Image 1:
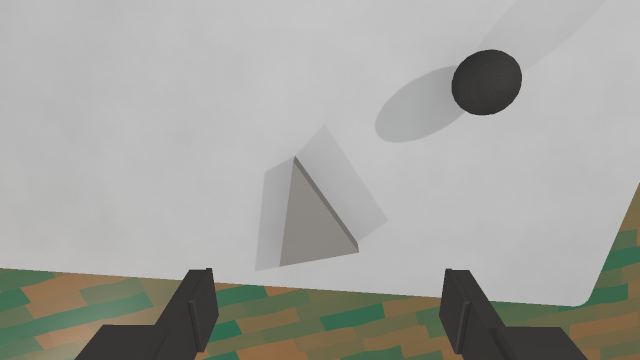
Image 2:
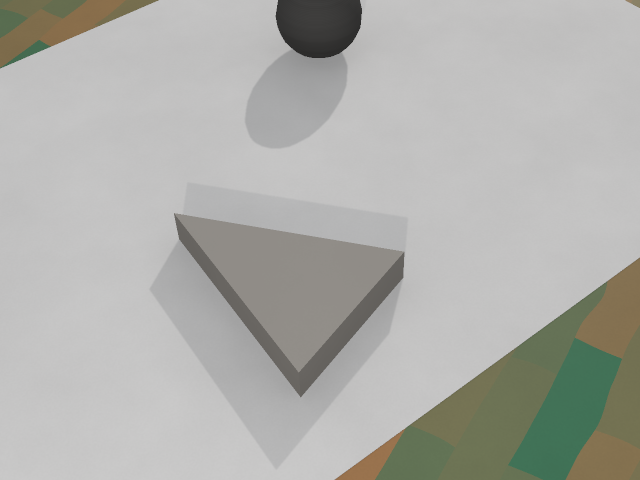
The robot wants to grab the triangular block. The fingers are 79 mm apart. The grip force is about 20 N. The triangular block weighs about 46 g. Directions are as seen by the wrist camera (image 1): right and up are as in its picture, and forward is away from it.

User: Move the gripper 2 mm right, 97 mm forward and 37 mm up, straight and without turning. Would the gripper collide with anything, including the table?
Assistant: No
